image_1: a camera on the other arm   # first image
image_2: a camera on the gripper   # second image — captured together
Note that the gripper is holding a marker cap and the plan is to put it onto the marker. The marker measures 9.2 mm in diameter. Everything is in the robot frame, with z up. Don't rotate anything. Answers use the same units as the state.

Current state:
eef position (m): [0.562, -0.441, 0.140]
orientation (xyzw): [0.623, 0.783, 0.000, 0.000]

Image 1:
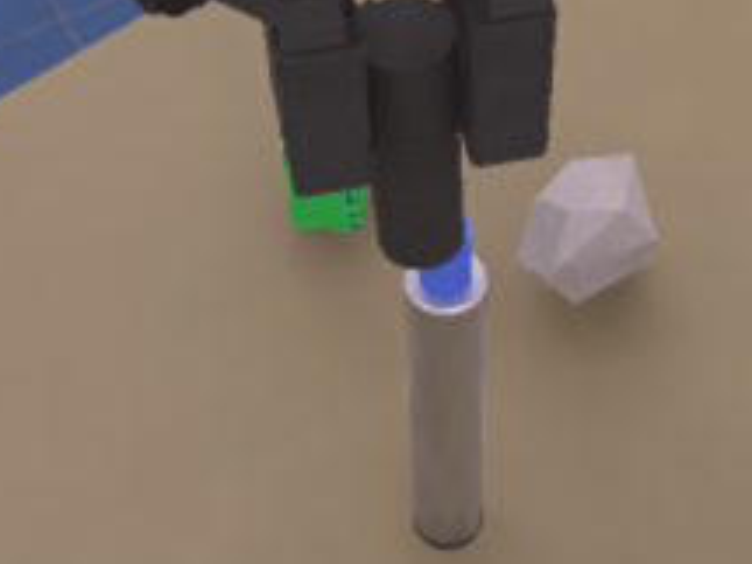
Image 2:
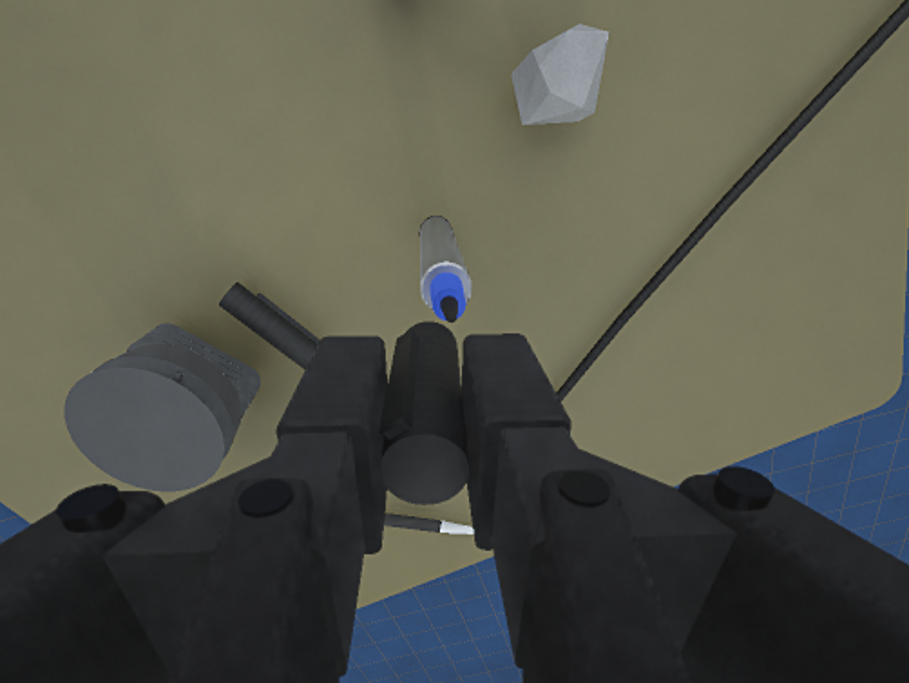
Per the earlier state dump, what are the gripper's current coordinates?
[0.562, -0.441, 0.140]
